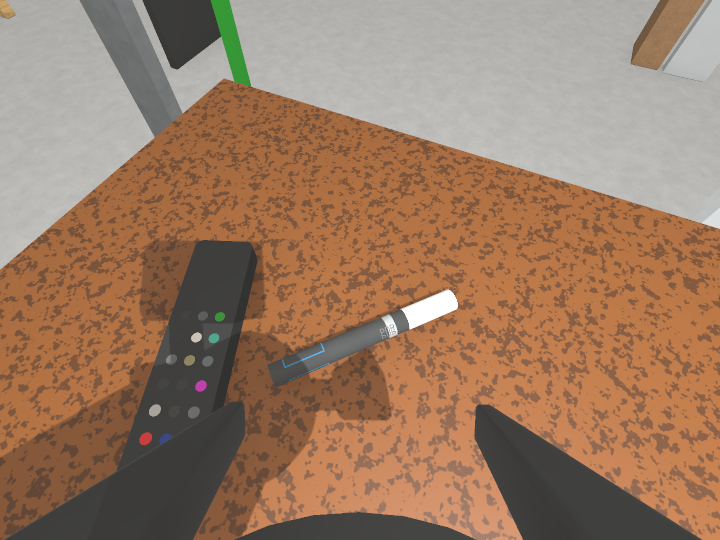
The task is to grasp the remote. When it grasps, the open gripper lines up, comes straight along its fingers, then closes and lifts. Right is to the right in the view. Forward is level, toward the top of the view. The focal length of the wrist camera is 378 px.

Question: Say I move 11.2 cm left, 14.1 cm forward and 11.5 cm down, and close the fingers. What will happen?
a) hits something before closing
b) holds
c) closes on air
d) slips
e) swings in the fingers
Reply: b

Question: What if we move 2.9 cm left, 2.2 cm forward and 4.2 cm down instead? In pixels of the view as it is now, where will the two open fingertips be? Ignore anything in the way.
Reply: (213, 386) and (381, 388)

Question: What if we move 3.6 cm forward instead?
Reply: (259, 321) and (460, 323)

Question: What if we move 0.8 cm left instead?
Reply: (222, 418) and (452, 421)

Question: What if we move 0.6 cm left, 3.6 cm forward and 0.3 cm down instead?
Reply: (247, 323) and (443, 325)

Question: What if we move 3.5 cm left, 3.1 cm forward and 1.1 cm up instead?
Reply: (153, 321) and (370, 323)

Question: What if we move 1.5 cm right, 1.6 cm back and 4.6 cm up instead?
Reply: (247, 456) and (615, 460)
